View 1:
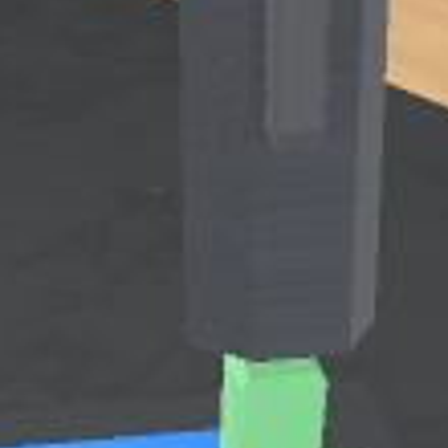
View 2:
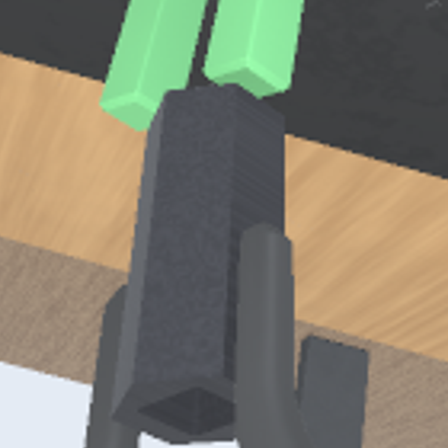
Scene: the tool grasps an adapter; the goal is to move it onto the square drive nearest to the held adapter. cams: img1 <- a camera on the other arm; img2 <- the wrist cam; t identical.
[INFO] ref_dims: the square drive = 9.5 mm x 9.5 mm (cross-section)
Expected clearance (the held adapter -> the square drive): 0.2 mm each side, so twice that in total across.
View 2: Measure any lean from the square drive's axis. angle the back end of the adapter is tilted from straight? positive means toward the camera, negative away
+9.2°

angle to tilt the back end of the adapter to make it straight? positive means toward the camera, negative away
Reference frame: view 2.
-9.2°

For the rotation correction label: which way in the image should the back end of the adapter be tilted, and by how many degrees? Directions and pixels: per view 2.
Left, 7.3°

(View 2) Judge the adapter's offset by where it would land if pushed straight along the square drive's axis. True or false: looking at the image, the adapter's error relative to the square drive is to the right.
False

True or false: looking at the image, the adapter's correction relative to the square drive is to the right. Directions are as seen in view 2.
True

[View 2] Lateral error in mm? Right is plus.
-3 mm

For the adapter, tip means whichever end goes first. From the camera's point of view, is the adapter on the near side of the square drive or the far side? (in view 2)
The far side.

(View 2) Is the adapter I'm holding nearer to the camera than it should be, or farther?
It's farther than it should be.
